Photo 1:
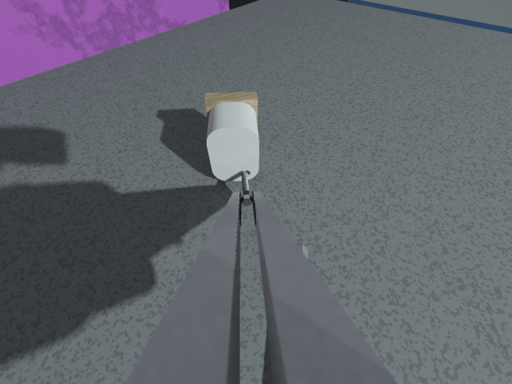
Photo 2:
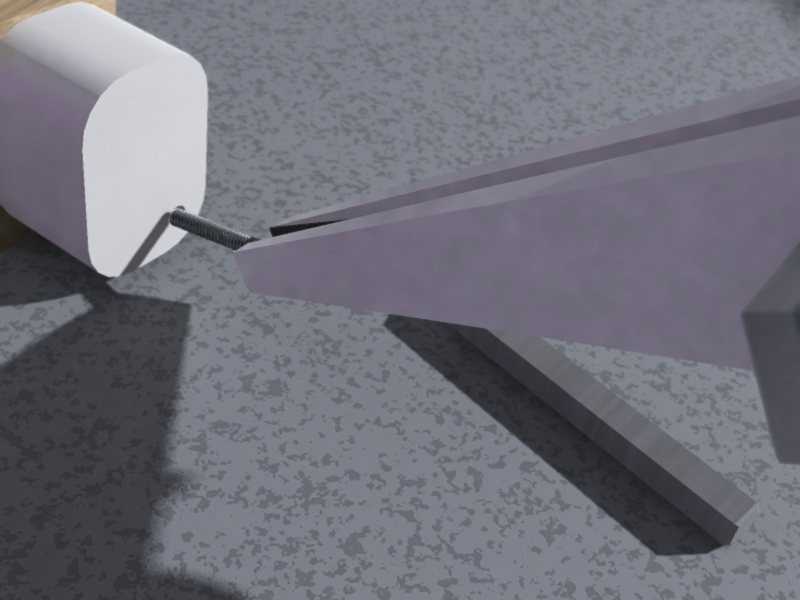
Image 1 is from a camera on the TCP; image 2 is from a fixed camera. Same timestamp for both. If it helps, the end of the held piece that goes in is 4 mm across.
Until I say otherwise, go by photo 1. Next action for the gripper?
Tilt the held piece's tail end 2° left and 9° away from the camera, pivoting on its leading end. Shift the held piece 2.1 mm right and 1.7 mm away from the camera. Then guide it straight in.
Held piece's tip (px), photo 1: (244, 173)
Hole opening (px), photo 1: (247, 173)
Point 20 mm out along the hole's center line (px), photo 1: (248, 195)
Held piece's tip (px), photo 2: (174, 216)
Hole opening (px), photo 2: (177, 215)
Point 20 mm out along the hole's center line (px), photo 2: (248, 258)
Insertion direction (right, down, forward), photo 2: [-0.80, -0.46, 0.39]
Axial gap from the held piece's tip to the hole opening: 1.5 mm
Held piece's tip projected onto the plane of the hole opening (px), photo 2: (169, 213)
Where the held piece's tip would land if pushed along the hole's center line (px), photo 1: (243, 171)
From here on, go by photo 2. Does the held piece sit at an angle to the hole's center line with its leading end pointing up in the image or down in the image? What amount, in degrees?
8° down
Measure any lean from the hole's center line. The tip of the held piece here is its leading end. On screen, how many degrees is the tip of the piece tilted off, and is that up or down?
8°, down
